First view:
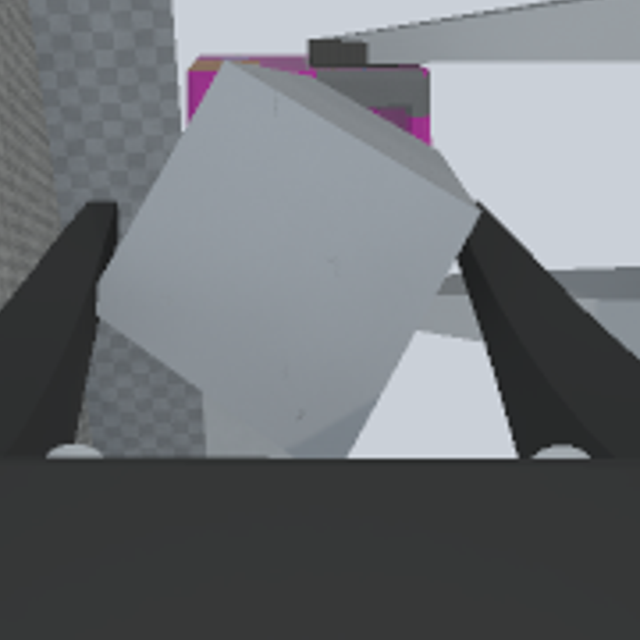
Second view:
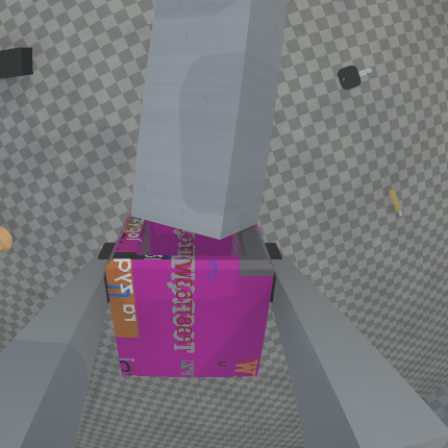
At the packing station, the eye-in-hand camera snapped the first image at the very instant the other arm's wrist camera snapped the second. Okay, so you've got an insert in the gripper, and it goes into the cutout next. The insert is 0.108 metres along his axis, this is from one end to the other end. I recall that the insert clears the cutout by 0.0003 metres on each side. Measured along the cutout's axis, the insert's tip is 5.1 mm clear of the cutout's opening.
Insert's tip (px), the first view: (338, 176)
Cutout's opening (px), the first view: (337, 182)
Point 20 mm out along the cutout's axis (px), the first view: (345, 202)
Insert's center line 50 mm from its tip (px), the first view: (319, 202)
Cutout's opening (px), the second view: (191, 231)
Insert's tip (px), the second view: (197, 219)
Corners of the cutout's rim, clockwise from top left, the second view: (149, 213), (233, 214), (243, 254), (137, 253)
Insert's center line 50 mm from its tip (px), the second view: (214, 92)
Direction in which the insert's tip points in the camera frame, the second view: [-0.12, 0.95, 0.29]
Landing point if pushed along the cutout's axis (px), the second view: (197, 231)
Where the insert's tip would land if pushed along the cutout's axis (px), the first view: (336, 172)

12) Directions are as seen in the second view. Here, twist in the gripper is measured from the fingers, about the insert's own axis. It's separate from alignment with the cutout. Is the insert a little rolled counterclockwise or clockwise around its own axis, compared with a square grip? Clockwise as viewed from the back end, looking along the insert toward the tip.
Clockwise

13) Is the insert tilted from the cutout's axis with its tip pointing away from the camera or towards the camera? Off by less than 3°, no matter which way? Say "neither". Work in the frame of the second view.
Towards

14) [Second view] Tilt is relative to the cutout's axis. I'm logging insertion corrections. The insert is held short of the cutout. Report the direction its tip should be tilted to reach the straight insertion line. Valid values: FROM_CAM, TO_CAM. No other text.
FROM_CAM

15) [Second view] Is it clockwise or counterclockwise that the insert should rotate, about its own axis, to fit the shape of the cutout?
Counterclockwise

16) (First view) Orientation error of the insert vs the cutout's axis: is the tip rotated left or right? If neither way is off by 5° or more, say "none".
Right

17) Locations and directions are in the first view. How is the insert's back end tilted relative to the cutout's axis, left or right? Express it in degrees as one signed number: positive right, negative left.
-10
